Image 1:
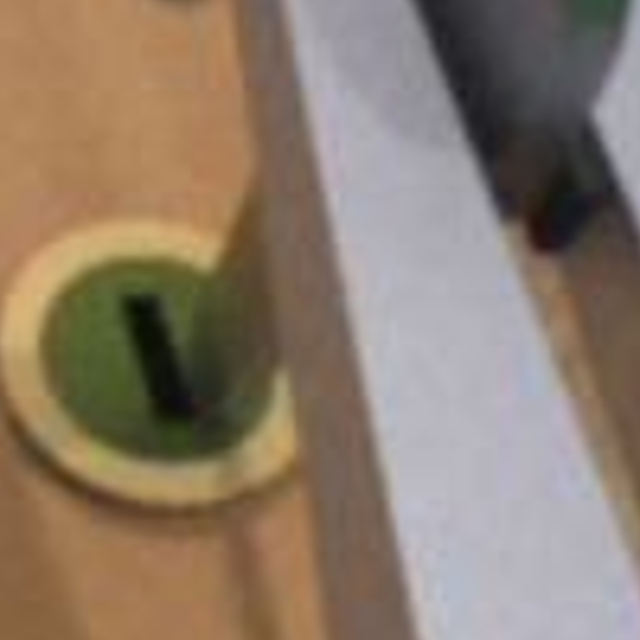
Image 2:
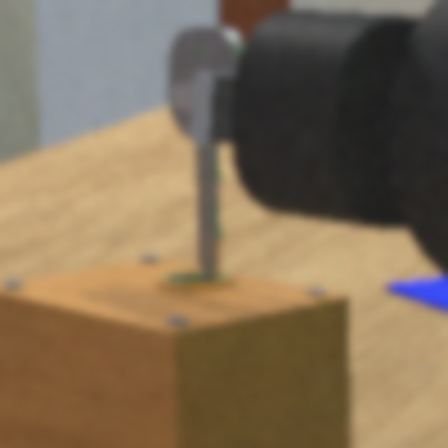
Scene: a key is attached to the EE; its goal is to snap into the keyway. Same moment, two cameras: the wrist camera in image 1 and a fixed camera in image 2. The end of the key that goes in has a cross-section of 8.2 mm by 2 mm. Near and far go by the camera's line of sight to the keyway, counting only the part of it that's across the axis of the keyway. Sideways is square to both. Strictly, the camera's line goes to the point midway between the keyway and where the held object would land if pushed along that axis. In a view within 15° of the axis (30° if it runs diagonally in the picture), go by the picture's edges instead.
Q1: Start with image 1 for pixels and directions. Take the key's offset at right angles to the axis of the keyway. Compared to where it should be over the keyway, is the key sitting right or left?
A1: right
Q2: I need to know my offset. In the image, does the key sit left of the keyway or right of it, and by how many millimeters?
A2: Right of it, 3.9 mm
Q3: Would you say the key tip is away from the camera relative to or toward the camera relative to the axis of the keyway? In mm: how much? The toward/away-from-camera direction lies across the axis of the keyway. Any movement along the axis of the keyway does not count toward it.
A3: 1.0 mm toward
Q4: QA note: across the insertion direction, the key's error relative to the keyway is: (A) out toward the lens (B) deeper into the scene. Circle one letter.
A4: A
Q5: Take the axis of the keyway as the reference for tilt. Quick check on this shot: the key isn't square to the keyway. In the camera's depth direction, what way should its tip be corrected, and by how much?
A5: Away from the camera, 6°
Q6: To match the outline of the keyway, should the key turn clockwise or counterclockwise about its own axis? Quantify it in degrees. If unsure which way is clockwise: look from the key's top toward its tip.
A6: 3° counterclockwise
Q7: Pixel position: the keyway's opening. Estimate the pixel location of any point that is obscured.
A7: (156, 357)
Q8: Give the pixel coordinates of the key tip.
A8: (215, 396)
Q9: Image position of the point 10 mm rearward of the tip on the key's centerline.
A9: (254, 312)
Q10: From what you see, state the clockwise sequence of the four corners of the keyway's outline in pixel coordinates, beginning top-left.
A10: (116, 297), (156, 291), (198, 420), (156, 426)
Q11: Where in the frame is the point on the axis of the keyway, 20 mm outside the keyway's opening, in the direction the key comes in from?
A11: (216, 207)
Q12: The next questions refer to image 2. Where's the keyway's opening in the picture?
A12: (195, 277)
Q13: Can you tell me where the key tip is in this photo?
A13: (211, 276)
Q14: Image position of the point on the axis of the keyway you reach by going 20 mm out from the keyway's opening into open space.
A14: (193, 196)
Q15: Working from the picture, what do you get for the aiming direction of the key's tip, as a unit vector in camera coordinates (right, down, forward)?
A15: [0.03, 1.00, 0.03]
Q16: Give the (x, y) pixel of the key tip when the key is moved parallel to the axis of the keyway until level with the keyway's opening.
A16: (211, 277)
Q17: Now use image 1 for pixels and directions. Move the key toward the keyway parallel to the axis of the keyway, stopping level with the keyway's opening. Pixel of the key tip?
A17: (214, 398)
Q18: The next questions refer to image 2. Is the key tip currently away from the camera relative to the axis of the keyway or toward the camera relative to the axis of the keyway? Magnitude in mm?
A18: 0.6 mm toward
